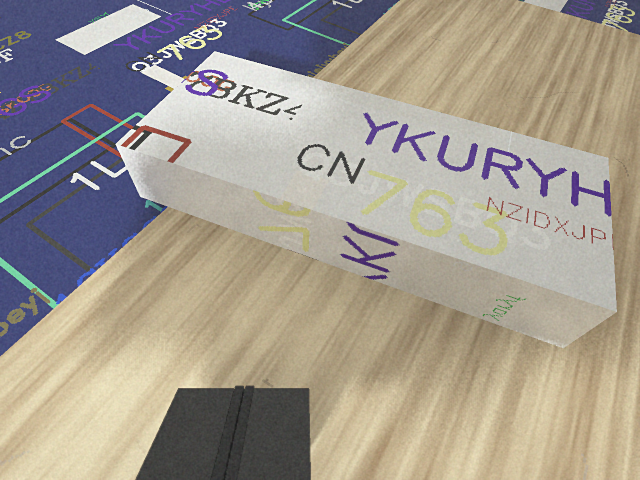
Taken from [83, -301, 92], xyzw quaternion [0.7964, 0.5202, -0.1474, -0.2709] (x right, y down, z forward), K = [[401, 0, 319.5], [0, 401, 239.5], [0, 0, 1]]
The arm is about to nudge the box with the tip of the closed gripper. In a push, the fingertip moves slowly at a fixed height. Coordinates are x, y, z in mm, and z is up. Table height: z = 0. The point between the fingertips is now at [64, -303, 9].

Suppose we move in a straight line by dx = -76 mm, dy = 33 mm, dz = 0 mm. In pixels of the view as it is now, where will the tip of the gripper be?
[269, 137]

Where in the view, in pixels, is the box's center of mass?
[363, 178]

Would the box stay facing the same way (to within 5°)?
No.

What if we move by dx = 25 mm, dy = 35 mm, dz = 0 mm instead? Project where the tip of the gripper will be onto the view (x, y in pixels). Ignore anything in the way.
[472, 473]

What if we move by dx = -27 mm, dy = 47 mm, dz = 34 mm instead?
[419, 137]

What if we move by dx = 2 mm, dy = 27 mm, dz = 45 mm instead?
[430, 256]
